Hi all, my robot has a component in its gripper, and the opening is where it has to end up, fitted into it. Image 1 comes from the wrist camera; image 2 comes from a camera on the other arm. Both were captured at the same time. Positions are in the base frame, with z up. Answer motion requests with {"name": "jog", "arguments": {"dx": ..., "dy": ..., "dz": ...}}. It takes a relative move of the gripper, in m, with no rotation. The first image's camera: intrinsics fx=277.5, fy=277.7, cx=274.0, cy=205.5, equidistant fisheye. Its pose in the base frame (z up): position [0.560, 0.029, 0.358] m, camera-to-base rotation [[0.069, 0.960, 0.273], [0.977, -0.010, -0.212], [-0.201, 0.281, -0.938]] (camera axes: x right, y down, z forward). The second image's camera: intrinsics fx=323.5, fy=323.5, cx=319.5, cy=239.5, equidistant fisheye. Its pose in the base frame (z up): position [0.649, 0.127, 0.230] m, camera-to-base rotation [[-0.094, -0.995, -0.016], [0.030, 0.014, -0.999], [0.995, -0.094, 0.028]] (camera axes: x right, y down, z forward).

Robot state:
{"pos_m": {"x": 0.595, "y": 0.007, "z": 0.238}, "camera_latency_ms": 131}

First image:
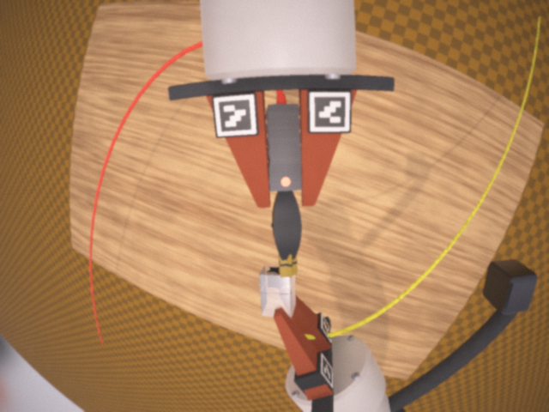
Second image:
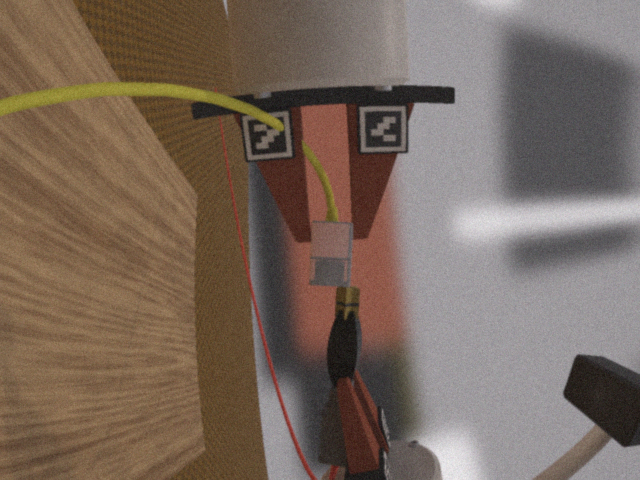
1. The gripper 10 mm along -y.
{"name": "jog", "arguments": {"dx": 0.000, "dy": -0.010, "dz": 0.000}}
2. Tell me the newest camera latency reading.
131 ms
